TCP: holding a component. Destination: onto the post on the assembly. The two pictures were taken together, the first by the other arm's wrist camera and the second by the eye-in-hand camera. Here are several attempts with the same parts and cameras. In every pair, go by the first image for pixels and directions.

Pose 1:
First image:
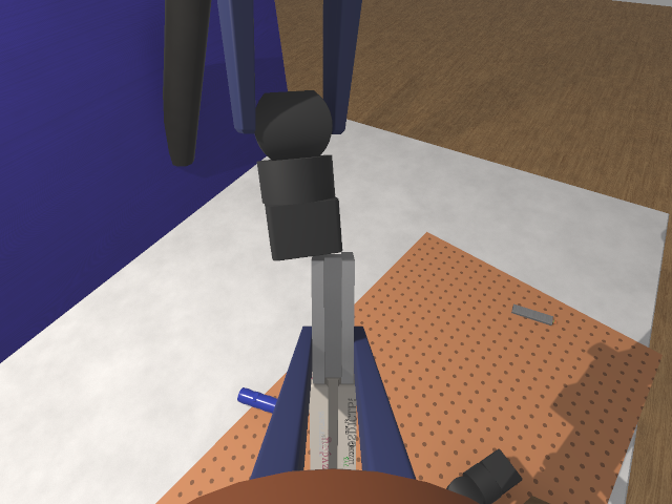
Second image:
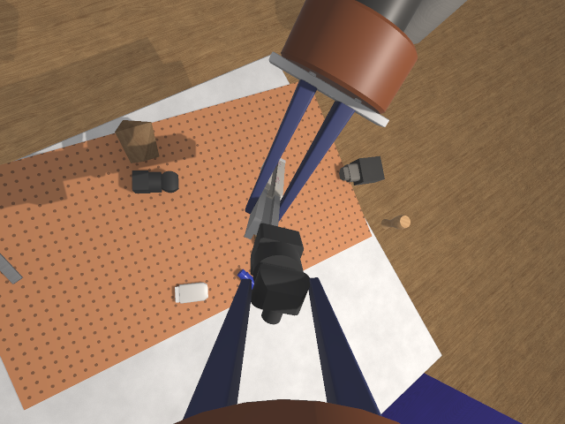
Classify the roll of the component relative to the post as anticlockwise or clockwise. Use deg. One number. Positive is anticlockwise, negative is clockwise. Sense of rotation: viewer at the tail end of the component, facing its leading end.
+11
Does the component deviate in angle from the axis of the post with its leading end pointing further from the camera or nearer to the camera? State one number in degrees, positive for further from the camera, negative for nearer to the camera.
+4
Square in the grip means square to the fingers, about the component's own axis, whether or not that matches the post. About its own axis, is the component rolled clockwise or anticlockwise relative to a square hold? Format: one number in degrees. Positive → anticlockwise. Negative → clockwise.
-17

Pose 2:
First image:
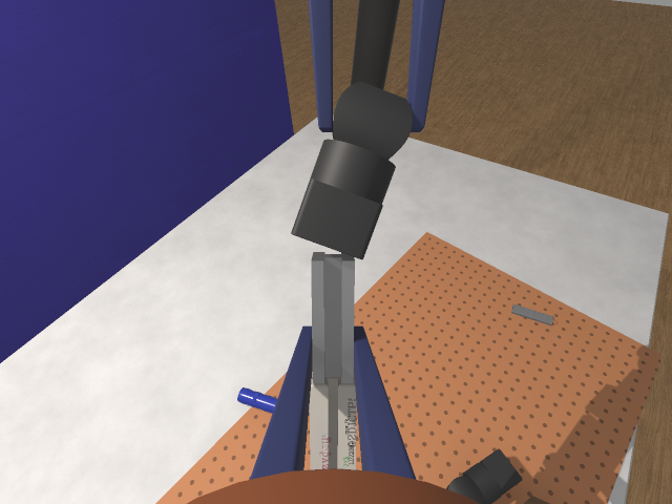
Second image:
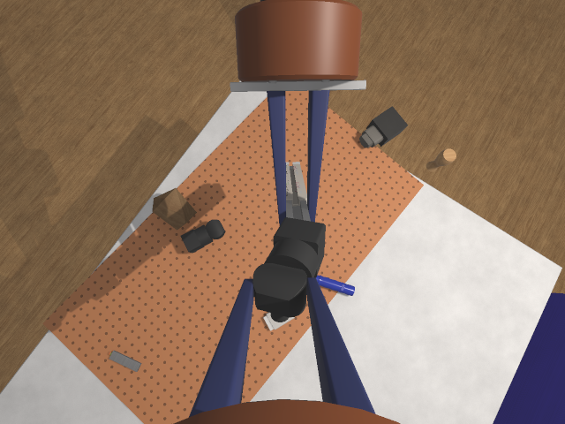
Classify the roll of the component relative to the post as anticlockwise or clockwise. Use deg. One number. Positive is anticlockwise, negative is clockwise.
0
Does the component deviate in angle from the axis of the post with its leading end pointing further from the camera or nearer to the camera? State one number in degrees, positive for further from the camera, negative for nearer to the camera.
-7
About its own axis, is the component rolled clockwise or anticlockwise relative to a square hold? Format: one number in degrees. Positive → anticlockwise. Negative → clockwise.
+1
